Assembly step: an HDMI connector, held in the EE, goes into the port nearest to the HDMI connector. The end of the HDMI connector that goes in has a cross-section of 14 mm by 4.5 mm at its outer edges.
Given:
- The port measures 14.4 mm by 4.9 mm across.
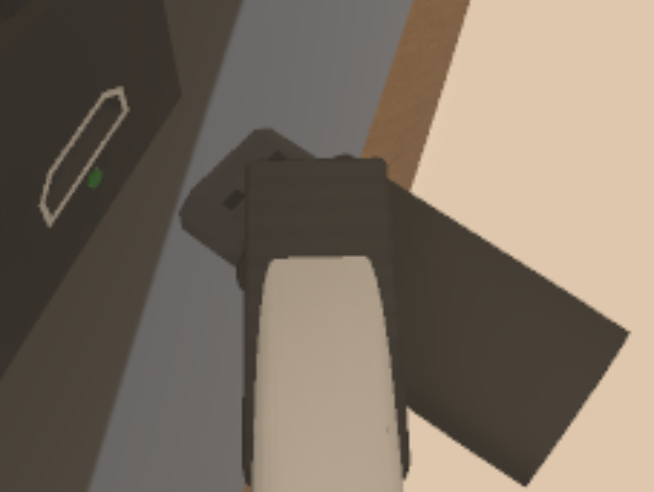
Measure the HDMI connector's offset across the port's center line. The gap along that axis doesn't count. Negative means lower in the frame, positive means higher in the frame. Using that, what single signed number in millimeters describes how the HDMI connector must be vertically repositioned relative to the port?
-3.2 mm
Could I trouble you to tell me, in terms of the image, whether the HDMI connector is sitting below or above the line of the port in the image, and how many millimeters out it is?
Above, 3.2 mm
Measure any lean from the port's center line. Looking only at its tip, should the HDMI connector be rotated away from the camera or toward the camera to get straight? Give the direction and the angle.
Toward the camera, 7.5°
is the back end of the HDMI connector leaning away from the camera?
no
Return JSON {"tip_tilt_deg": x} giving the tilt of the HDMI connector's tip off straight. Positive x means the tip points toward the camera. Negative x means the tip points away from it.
{"tip_tilt_deg": -7.5}
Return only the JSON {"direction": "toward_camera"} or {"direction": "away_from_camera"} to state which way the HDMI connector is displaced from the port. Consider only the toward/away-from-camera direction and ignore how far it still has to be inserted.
{"direction": "away_from_camera"}
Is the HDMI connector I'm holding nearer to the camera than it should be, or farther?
It's farther than it should be.
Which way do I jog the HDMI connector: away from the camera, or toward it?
toward
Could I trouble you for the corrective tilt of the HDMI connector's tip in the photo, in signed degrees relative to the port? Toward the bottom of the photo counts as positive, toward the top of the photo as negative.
+12.1°
